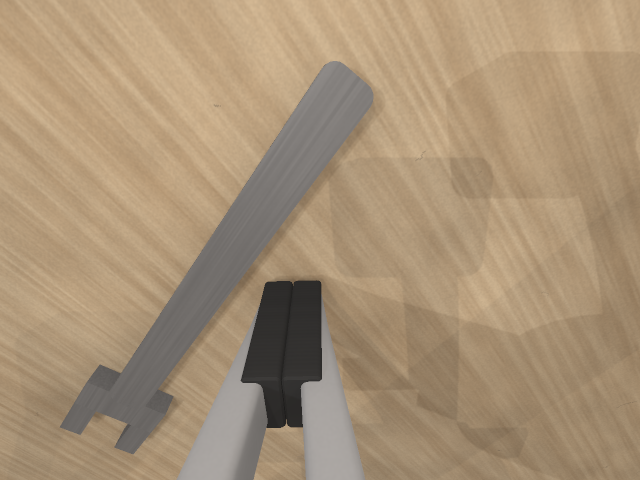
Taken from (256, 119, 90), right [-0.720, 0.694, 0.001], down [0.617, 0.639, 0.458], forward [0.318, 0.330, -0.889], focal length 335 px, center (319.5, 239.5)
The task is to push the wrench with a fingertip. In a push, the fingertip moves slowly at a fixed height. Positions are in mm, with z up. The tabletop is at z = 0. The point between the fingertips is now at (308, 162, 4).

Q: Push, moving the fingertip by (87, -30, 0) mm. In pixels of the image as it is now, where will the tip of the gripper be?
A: (73, 384)

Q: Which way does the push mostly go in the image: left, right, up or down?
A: left

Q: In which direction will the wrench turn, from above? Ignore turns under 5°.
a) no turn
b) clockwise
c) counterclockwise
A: b
